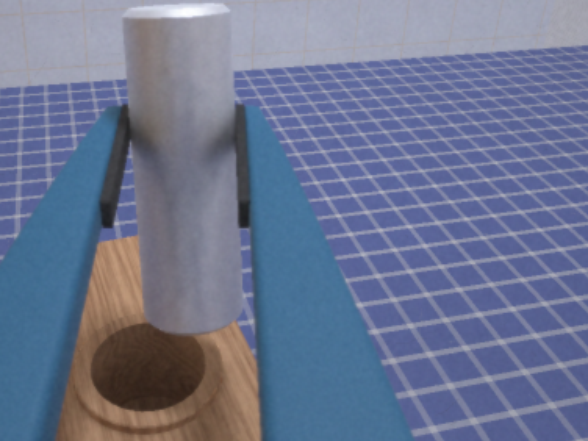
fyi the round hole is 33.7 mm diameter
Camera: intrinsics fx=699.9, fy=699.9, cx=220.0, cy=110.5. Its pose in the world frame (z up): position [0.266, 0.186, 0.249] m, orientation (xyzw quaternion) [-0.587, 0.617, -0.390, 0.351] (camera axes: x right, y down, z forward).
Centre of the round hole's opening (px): (148, 363)
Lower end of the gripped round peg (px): (193, 313)
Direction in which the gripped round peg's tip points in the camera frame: [0.05, 0.98, 0.20]
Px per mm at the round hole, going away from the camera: 2.6
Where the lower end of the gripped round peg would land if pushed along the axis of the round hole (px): (193, 362)
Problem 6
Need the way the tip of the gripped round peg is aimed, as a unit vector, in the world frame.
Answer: [-0.27, -0.05, -0.96]
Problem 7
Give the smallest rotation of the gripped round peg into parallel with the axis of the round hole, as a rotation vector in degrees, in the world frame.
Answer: [3, -15, 0]
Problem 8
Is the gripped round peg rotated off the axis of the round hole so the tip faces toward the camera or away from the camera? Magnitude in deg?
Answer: Toward, 15°
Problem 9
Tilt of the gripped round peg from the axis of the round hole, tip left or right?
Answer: Right
